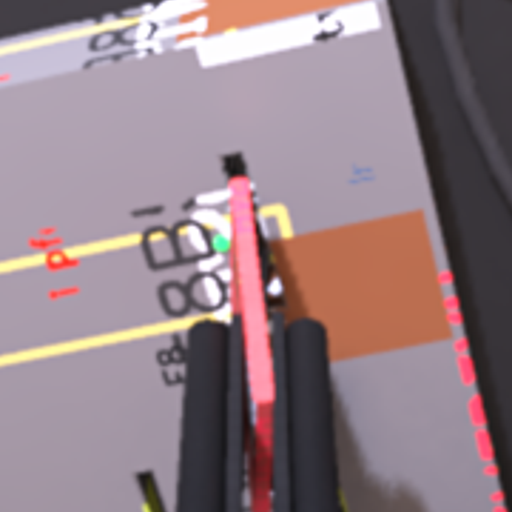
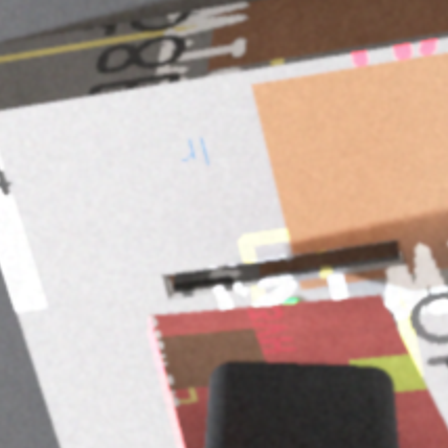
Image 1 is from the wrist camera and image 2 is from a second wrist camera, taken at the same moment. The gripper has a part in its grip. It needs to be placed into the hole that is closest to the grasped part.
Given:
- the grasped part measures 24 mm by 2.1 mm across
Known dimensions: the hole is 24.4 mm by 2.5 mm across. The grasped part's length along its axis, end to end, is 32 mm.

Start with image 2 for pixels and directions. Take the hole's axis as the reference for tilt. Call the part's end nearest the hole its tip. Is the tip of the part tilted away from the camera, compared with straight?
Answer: Yes

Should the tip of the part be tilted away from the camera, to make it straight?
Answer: No

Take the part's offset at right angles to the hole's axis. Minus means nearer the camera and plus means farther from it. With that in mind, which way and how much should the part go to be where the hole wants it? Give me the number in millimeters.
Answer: -2.1 mm

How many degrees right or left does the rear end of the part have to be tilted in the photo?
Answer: 14° left.

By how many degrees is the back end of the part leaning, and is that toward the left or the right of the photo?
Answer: 14°, toward the right.

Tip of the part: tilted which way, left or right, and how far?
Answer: 14° to the left

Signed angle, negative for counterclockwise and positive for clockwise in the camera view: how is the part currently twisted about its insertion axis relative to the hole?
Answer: 14°

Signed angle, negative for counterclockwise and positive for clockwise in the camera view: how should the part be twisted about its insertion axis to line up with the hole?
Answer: -14°

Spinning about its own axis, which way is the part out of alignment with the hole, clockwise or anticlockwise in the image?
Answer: It's out clockwise.

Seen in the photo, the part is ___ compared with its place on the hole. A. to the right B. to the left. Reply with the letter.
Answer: B

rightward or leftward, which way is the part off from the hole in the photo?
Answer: leftward
